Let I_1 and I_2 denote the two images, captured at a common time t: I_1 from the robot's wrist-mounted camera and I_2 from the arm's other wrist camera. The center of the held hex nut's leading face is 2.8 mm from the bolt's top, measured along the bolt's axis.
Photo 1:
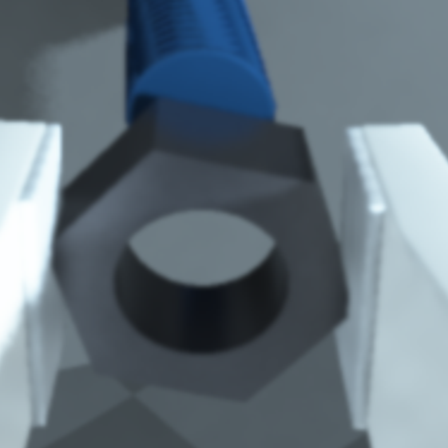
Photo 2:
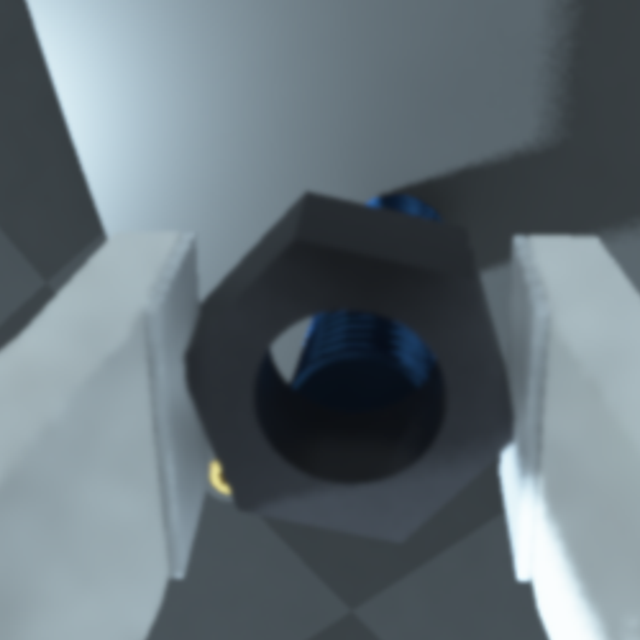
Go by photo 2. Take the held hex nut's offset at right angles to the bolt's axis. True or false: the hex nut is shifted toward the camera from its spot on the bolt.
True
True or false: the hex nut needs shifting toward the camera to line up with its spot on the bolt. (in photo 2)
False
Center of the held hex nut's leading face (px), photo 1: (201, 219)
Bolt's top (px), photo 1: (200, 118)
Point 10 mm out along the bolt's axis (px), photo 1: (206, 160)
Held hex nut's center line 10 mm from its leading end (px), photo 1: (201, 266)
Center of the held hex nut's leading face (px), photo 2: (355, 335)
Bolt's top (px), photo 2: (358, 424)
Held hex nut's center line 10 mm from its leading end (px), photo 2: (351, 381)
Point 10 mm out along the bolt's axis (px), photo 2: (349, 472)
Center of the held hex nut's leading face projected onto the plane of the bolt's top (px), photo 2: (357, 324)
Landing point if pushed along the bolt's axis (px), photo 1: (200, 207)
